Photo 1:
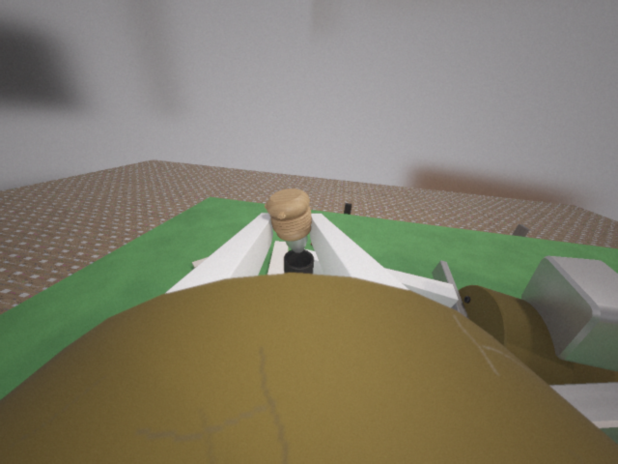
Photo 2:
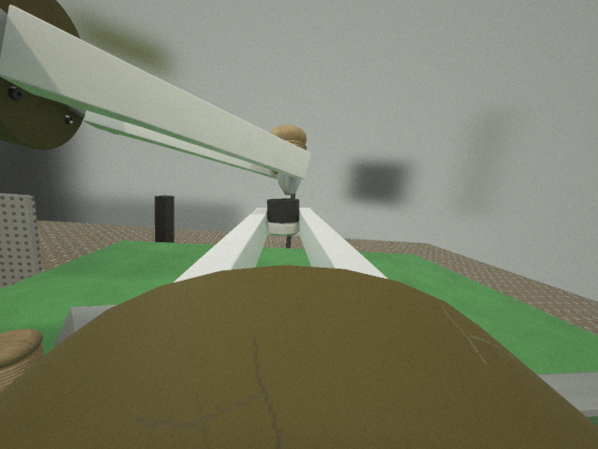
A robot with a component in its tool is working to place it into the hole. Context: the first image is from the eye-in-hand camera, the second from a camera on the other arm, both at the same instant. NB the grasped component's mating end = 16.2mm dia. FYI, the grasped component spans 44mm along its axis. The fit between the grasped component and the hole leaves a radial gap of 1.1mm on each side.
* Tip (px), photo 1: [298, 249]
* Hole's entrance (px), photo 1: [298, 257]
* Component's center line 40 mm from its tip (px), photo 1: [287, 200]
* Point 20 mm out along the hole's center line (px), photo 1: [299, 235]
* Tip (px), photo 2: [290, 194]
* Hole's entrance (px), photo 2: [283, 199]
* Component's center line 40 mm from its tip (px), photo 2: [286, 137]
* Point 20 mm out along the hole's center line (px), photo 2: [282, 169]
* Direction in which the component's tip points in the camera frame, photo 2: [0.06, 1.00, -0.03]
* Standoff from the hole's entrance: 0.004 m
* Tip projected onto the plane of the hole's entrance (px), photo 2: [290, 199]
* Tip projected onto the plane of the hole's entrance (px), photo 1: [298, 253]
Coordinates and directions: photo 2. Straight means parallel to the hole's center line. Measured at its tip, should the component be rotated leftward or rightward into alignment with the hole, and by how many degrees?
Leftward, 3°
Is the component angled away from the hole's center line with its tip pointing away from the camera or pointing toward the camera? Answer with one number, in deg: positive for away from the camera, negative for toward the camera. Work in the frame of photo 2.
-12
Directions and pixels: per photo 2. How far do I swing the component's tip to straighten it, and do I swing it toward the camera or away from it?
12°, away from the camera
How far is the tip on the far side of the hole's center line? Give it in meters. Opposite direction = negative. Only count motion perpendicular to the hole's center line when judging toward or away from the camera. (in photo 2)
0.002
